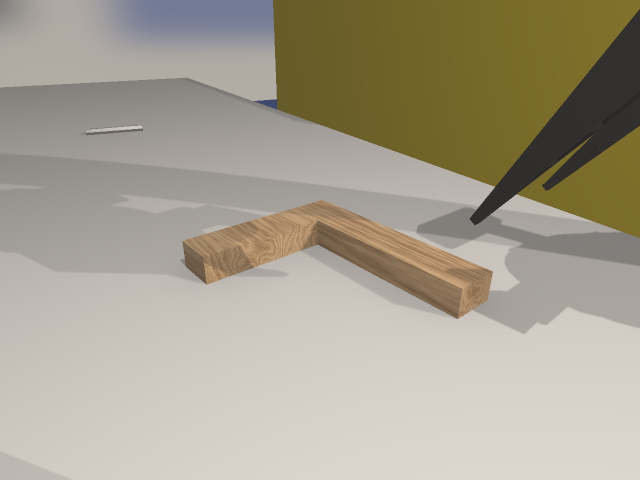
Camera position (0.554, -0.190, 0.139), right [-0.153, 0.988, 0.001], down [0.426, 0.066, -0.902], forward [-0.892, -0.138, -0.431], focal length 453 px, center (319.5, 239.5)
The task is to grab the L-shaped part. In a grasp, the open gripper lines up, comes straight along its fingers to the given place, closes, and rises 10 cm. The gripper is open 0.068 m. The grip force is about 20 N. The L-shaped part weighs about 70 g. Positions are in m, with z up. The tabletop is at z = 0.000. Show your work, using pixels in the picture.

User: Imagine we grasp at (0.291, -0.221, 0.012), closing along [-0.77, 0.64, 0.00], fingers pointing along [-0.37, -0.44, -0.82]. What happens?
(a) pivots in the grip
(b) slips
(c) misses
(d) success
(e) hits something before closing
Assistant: Open fingertips: (293, 256) and (371, 226)
Their height above the table: 0.012 m
Way in: clear.
The fingers overlap it by 0.009 m from their tips.
Width at the pads: 0.027 m
Once gripped, the pads press on it head-on.
Weight: about 70 g
Center of mass: (330, 246)
The pads can hold that.
Answer: d
